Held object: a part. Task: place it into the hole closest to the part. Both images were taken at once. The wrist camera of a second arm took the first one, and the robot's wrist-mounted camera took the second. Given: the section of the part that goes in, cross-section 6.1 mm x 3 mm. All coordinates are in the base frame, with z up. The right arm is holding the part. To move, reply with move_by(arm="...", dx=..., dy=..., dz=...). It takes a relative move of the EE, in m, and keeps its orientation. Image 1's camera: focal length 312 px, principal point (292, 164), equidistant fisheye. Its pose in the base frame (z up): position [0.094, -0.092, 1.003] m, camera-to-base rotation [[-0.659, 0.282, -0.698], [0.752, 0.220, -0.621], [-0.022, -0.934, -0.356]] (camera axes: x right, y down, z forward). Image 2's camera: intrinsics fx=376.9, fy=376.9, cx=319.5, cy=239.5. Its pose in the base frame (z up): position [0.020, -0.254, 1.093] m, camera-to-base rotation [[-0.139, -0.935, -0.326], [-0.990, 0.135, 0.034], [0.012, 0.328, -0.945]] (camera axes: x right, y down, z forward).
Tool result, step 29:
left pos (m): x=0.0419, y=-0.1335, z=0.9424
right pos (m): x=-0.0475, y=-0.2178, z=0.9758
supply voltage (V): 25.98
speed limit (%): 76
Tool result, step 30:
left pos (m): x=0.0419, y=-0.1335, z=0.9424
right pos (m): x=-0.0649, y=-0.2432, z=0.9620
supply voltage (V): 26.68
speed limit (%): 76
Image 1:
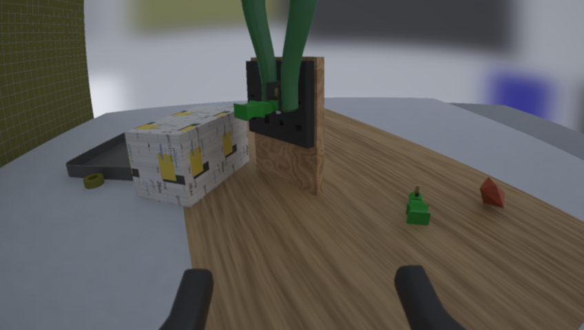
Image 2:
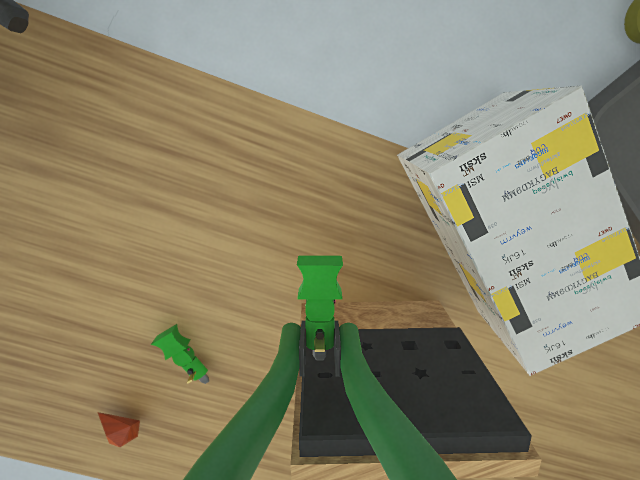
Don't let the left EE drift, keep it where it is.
move_by(arm="left", dx=0.0000, dy=0.0000, dz=0.0000)

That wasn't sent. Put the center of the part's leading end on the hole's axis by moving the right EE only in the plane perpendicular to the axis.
move_by(arm="right", dx=-0.0002, dy=-0.0018, dz=-0.0011)

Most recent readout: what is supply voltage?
26.68 V
